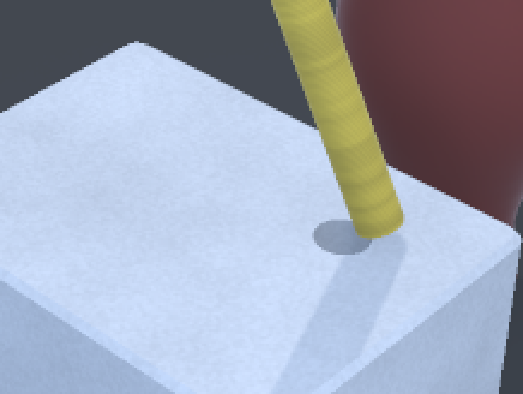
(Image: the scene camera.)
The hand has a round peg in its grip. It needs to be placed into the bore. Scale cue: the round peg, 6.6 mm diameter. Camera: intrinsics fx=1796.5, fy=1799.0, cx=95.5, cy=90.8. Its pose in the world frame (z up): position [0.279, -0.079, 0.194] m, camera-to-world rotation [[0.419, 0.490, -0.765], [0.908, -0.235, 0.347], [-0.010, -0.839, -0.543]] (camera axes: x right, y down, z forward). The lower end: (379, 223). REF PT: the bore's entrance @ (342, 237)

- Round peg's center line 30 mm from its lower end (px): (308, 24)
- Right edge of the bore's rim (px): (371, 239)
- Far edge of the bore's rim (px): (344, 219)
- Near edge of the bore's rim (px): (340, 254)
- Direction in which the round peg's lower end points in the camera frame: [0.36, 0.84, 0.41]
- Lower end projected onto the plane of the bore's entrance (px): (378, 235)
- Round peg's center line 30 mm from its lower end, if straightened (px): (399, 23)
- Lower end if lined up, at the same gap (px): (343, 225)
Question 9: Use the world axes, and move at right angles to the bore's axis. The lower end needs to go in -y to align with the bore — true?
Yes
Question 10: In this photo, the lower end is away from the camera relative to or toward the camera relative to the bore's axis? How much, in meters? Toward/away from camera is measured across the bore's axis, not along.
Away, 0.001 m
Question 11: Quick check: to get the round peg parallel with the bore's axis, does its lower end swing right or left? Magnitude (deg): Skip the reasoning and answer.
Left, 21 degrees
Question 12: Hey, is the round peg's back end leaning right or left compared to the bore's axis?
Left
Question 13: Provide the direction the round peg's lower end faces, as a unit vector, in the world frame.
[0.25, 0.27, -0.93]
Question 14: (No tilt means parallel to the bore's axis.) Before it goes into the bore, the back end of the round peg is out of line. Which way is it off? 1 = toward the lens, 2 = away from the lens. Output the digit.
2
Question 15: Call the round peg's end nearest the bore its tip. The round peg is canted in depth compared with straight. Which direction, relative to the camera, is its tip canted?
Toward the camera
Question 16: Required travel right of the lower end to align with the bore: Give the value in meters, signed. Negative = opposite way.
-0.005
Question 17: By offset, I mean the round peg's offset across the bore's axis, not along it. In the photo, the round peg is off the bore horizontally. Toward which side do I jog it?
The left side
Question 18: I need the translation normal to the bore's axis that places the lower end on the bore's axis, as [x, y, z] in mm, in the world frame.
[-1.7, -4.5, 0.0]
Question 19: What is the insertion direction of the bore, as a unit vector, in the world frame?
[0.00, 0.00, -1.00]
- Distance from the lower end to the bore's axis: 0.005 m
